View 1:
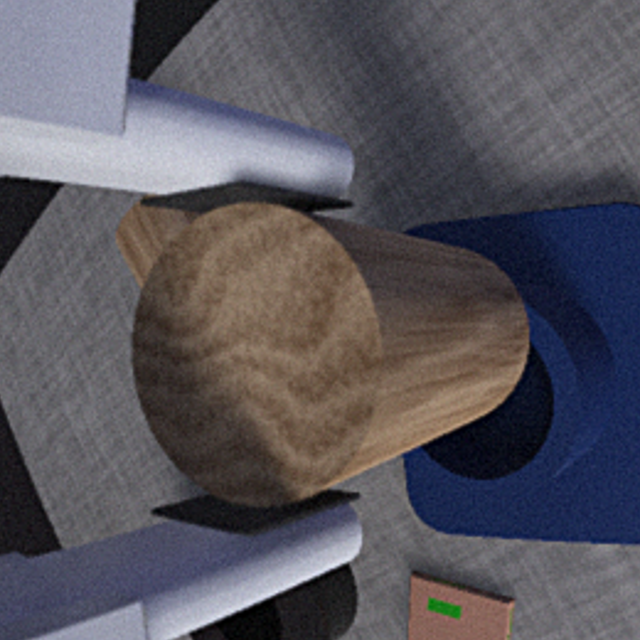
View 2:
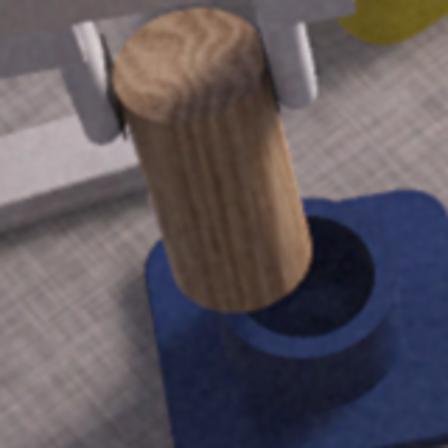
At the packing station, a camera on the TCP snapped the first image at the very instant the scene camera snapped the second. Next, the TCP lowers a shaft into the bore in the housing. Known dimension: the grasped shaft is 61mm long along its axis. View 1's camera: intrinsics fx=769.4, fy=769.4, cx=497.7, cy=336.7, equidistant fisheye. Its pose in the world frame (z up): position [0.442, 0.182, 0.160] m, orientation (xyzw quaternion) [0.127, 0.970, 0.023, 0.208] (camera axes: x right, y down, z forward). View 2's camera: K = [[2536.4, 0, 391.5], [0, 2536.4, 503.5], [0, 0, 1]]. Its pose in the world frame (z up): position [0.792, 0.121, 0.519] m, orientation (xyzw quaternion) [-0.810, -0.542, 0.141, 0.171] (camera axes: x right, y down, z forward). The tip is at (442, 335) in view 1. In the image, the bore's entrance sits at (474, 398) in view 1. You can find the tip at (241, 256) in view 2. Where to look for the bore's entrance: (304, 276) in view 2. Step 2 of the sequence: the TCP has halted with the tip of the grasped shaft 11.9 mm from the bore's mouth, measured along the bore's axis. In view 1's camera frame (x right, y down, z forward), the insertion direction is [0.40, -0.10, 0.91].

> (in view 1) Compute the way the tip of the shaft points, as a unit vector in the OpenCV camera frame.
[0.26, -0.04, 0.96]
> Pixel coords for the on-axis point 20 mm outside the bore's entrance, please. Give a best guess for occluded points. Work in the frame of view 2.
(297, 228)
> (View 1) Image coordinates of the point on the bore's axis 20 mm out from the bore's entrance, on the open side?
(423, 419)
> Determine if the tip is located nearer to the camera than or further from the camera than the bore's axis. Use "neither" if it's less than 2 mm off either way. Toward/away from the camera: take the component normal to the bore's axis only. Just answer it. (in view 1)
nearer
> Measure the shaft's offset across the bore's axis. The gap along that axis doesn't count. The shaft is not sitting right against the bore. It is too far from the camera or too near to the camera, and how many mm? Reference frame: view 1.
Too near to the camera, by 3.6 mm.
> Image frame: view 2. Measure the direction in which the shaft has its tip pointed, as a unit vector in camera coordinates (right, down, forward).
[0.12, 0.55, 0.83]
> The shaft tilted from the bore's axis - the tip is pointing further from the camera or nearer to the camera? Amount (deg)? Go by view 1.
further, 9°
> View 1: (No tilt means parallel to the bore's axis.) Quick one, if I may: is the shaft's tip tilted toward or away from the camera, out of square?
Away
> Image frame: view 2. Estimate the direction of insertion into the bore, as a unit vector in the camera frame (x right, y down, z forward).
[0.04, 0.43, 0.90]
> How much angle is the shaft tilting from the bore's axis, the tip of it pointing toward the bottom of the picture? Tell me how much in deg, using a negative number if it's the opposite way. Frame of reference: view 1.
1
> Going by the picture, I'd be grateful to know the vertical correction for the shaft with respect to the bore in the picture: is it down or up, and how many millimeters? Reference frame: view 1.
Down, 12.6 mm
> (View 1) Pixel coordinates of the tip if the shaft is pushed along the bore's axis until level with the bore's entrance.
(471, 329)
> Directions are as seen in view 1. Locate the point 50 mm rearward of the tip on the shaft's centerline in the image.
(296, 350)
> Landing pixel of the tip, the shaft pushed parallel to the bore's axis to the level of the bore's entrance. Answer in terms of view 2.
(246, 284)
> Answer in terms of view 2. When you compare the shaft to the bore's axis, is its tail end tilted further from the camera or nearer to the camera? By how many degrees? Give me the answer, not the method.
further, 8°
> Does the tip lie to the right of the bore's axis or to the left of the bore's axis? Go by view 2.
left
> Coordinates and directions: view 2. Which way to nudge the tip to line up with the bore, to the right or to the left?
right
